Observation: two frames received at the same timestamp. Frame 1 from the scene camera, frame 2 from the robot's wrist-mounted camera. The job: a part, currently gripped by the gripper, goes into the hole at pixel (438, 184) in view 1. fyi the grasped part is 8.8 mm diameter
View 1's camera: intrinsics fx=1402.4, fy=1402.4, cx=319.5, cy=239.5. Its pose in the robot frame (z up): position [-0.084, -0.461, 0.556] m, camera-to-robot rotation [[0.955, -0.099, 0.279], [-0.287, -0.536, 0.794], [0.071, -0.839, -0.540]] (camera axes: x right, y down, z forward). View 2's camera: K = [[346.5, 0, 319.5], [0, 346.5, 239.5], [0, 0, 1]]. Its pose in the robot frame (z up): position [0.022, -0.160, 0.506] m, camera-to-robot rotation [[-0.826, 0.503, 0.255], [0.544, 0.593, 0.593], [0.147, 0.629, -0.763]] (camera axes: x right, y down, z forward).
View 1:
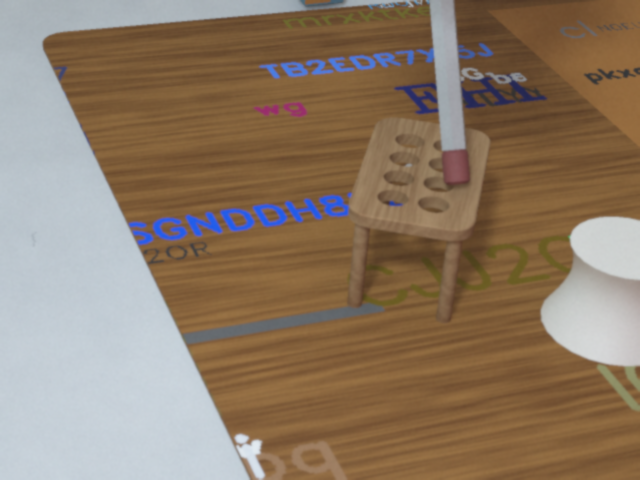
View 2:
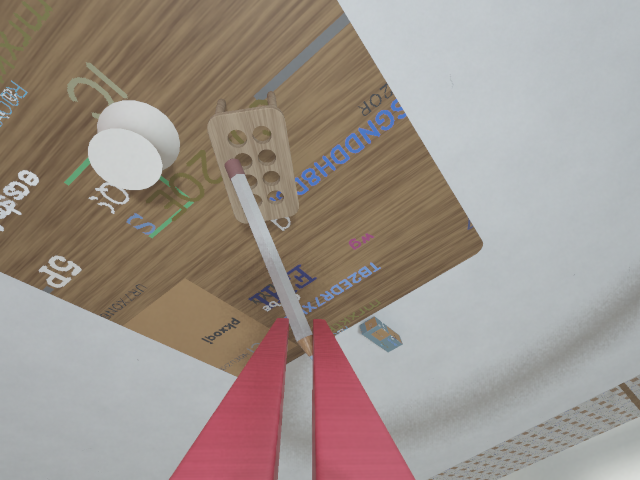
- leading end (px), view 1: (457, 184)
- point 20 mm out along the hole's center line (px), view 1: (446, 131)
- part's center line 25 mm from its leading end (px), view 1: (450, 108)
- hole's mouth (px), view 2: (243, 161)
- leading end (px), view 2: (231, 162)
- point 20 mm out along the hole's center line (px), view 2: (242, 179)
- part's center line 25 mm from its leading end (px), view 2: (246, 198)
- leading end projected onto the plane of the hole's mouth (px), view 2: (231, 161)
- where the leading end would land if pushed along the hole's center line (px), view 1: (456, 189)

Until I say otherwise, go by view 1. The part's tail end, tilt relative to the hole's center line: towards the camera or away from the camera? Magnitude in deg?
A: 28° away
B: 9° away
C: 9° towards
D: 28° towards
A

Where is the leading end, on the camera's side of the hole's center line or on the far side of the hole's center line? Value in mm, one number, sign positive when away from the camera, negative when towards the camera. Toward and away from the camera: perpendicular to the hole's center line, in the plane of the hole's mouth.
-1.5

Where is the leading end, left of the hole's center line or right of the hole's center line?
right

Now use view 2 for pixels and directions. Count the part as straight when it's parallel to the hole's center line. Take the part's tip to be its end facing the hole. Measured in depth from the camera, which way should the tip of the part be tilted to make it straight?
Away from the camera

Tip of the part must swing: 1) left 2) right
2

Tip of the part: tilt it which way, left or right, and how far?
22° to the right
